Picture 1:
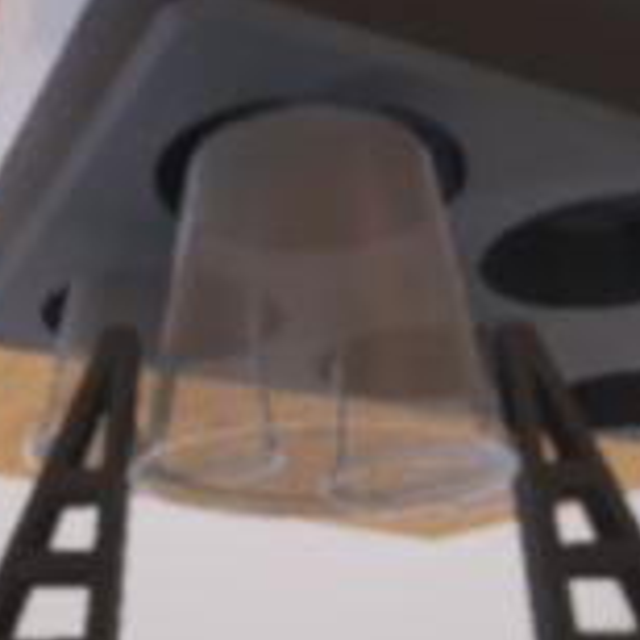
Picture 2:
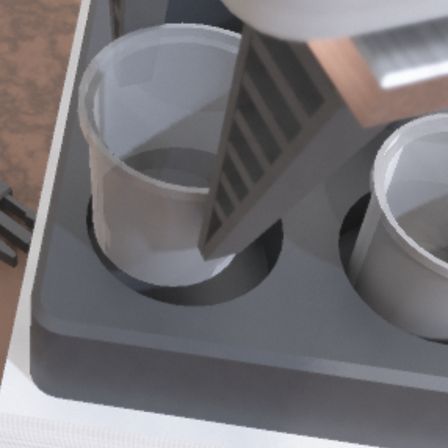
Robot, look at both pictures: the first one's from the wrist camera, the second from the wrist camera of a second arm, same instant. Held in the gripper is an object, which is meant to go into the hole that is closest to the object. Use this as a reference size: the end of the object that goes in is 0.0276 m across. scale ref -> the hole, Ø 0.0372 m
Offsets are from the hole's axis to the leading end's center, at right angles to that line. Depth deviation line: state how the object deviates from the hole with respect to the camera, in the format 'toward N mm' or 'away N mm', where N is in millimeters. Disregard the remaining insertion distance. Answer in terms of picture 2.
toward 2 mm

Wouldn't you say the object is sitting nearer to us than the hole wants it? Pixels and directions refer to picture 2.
Yes

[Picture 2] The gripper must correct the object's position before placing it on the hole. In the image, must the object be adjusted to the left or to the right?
To the right

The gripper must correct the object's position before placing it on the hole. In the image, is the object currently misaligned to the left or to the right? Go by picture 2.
To the left

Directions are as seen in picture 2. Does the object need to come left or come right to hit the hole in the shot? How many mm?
Right, 3 mm
